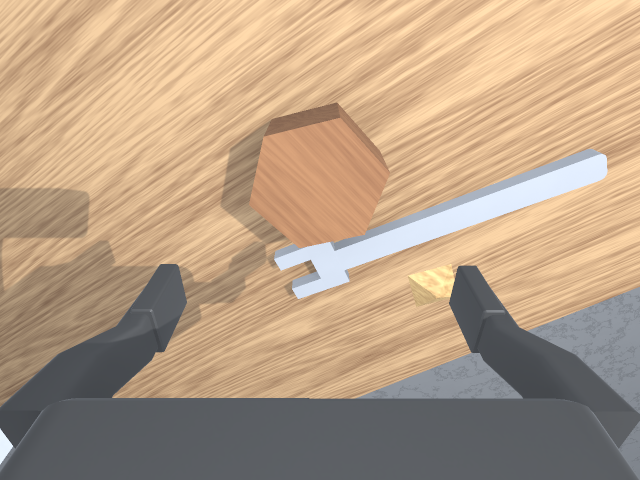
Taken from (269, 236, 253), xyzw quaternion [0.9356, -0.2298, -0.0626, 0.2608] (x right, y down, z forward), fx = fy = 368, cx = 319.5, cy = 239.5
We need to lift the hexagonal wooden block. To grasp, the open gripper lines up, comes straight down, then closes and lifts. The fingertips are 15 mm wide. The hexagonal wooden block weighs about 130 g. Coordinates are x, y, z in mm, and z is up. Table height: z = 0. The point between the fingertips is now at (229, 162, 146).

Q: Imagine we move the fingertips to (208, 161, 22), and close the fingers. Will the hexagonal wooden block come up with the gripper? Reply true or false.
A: false

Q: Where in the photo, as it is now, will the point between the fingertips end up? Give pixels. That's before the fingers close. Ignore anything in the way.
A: (290, 182)

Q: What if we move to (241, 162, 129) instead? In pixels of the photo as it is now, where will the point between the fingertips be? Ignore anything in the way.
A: (345, 247)

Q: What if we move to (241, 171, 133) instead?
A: (335, 234)
